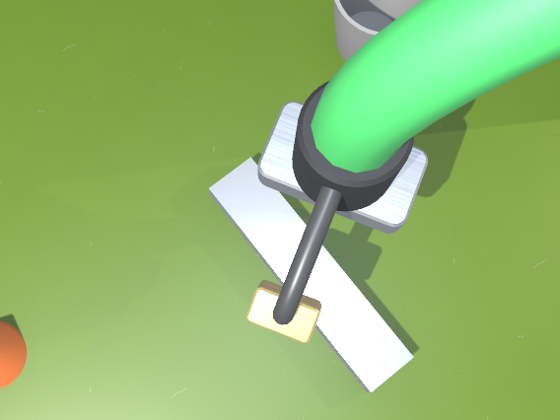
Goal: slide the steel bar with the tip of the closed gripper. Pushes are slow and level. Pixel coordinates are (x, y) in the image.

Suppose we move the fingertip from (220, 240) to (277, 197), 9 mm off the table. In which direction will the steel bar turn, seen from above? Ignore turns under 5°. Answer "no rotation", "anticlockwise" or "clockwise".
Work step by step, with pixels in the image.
In the image, it goes mostly right.
The center of mass is at (307, 272).
The push's line passes above the center of mass.
Pushing right, above the center of mass, turns it clockwise.
Answer: clockwise
